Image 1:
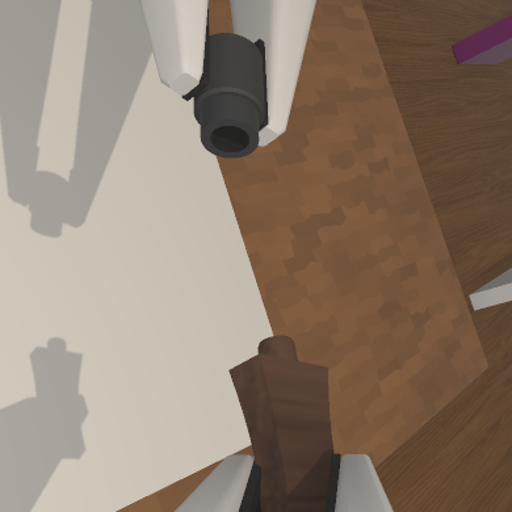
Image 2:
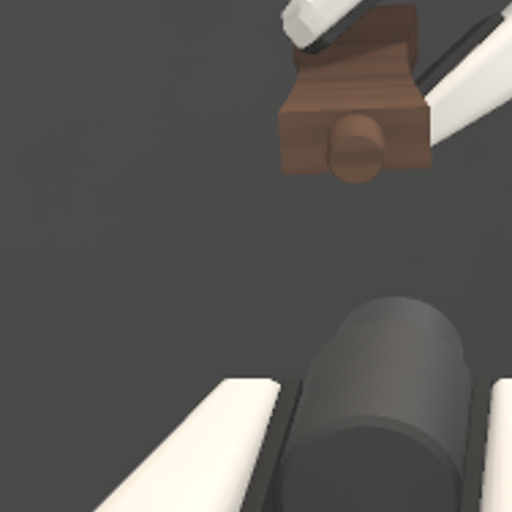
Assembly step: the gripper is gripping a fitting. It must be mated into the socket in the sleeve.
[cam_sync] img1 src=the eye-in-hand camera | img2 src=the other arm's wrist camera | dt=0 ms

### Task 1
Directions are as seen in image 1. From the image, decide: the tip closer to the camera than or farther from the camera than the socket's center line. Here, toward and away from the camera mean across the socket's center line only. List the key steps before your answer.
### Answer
Image 1: tip at (275, 342), socket at (230, 139)
Image 2: tip at (356, 159), socket at (398, 354)
Let g be the gap along the axis, d the offset away from image 1's camera, and s the offset to the right in image 1
s ≈ 8.0 mm
In image 1 it looks 38.8 mm out along the axis: 0.75 g + 0.66 d - 0.02 s = 38.8
In image 2 it looks 22.7 mm out along the axis: 0.5 g - 0.74 d + 0.45 s = 22.7
Solving: g = 46.8 mm, d = 5.8 mm
So: Farther

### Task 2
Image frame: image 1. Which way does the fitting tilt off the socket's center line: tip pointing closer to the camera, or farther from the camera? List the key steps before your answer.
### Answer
Tip at (275, 342)
30 mm back along its center line: (301, 488)
If it were straight, that would be at (282, 488)
The difference has a component of 2.3 px farther from the camera
At about 1.4 px/mm, that's 2.3 / 1.4 = 1.6 mm
Its tail end leans asin(1.6 / 30) = 3° that way, so its tip points closer to the camera
So: Closer

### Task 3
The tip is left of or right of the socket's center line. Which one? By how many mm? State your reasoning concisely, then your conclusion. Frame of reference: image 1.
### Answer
Tip at (275, 342), socket at (230, 139)
Gap along the axis ≈ 46.6 mm
Pushed straight in, it lands at (267, 157)
Its miss has a component of 36.5 px right
Scale that way ≈ 4.56 px/mm
Offset = 36.5 / 4.56 = 8.0 mm
So: Right, 8.0 mm

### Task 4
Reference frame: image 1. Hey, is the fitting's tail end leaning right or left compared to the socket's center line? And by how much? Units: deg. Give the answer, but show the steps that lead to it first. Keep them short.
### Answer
Tip at (275, 342)
30 mm back along its center line: (301, 488)
If it were straight, that would be at (282, 488)
The difference has a component of 19.7 px right
At about 5.43 px/mm, that's 19.7 / 5.43 = 3.6 mm
Its tail end leans asin(3.6 / 30) = 7° that way, so its tip points left
So: Right, 7°

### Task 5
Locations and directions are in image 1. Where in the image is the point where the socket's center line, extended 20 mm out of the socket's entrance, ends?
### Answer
(231, 215)

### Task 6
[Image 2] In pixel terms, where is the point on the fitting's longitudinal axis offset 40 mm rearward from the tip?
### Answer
(355, 47)

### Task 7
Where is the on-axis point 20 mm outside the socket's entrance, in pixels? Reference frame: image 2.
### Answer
(416, 262)

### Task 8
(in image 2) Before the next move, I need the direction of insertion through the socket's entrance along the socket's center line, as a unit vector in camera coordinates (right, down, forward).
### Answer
[0.00, 0.37, -0.93]

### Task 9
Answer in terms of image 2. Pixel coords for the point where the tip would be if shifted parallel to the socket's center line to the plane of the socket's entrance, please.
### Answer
(295, 343)
